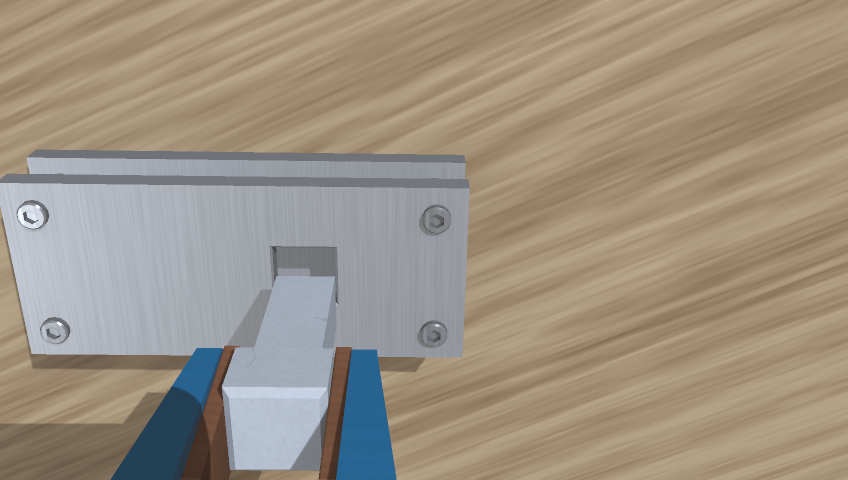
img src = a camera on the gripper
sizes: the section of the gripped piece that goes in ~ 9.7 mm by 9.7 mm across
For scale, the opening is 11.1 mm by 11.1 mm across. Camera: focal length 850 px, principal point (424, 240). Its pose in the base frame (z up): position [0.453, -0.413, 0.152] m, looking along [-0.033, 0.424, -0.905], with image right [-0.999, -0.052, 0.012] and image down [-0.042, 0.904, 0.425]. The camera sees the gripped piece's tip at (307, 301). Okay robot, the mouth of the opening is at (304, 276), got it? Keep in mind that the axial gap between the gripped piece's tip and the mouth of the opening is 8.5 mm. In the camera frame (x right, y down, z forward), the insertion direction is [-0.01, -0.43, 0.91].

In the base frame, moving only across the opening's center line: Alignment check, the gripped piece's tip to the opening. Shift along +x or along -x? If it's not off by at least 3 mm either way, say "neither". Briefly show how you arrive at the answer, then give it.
Move right ≈ -1.4 mm, along [-0.98, 0.21, 0.00]
Move farther from the camera ≈ 0.0 mm, along [0.21, 0.98, 0.00]
x: -1.4 × -0.98 + 0.0 × 0.21 = 1.4 mm
=> neither

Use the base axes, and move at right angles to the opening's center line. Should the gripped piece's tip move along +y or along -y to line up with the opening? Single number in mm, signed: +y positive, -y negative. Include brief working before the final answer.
Move right ≈ -1.4 mm, along [-0.98, 0.21, 0.00]
Move farther from the camera ≈ 0.0 mm, along [0.21, 0.98, 0.00]
y: -1.4 × 0.21 + 0.0 × 0.98 = -0.3 mm
=> -0.3

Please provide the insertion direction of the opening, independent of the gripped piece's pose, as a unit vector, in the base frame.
[0.00, 0.00, -1.00]

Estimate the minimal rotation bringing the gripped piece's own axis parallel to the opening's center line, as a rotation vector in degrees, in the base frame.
[0, 0, 0]

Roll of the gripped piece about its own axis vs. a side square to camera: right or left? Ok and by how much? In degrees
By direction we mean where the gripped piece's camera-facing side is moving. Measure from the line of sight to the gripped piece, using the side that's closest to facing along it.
left, 13°

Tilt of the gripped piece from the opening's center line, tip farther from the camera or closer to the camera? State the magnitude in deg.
0°

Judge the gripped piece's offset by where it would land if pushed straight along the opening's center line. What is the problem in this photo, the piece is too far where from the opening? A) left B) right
B

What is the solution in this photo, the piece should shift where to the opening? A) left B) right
A
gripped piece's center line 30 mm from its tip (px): (282, 409)
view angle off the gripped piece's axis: 30°
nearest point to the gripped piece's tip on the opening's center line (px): (299, 299)
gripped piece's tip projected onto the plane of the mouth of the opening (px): (312, 278)
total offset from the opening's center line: 1.4 mm
